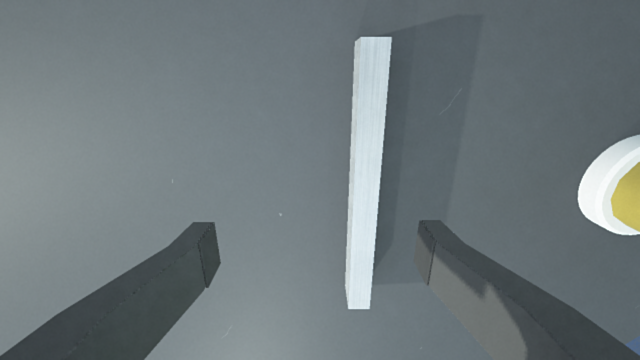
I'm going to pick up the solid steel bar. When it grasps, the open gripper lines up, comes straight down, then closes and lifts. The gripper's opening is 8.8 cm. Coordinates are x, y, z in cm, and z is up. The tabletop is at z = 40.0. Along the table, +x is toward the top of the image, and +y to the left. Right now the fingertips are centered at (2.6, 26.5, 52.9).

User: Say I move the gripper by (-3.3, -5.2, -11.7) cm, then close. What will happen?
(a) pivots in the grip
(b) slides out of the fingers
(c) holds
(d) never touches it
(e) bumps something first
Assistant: c

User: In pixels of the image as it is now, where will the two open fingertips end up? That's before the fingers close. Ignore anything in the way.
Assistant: (325, 198) and (425, 197)
